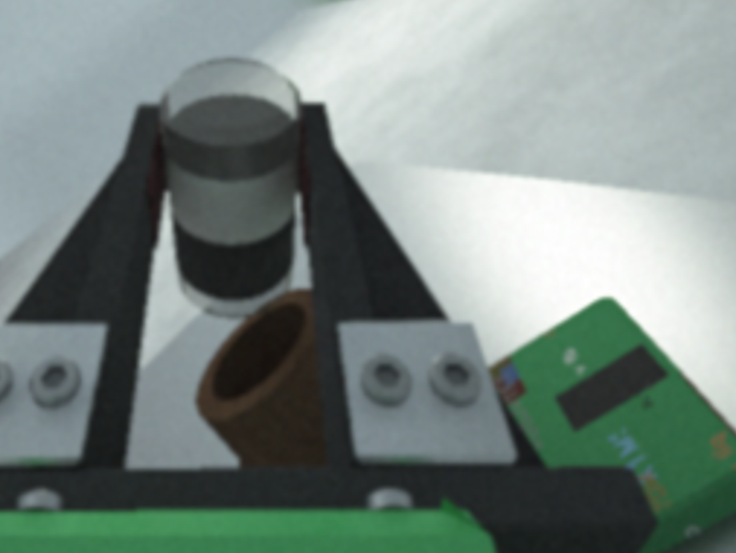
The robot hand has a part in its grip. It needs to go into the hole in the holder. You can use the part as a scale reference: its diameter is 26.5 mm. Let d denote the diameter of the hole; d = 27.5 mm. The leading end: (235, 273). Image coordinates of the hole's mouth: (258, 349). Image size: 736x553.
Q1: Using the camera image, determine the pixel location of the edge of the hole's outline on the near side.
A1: (275, 371)
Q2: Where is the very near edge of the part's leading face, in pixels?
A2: (251, 313)
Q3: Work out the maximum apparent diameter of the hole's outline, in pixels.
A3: 126
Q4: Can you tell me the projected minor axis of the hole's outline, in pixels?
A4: 51
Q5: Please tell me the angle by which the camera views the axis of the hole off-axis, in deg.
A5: 66
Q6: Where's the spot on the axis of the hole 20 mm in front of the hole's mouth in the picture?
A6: (202, 284)
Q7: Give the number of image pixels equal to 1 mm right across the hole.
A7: 4.6
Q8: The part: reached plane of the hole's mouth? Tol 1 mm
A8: No
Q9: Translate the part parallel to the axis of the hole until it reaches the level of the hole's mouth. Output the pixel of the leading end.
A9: (281, 327)
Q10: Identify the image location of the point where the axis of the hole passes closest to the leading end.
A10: (211, 295)
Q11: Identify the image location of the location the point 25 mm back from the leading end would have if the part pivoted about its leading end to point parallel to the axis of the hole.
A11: (165, 190)
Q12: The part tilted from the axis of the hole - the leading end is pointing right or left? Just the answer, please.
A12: Left
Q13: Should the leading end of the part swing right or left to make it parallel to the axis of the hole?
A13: Right
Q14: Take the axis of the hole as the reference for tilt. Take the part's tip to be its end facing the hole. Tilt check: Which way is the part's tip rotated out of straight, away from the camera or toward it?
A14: The tip is rotated 40° away from the camera.
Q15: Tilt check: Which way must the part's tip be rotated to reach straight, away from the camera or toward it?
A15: The tip must be rotated 40° toward the camera.
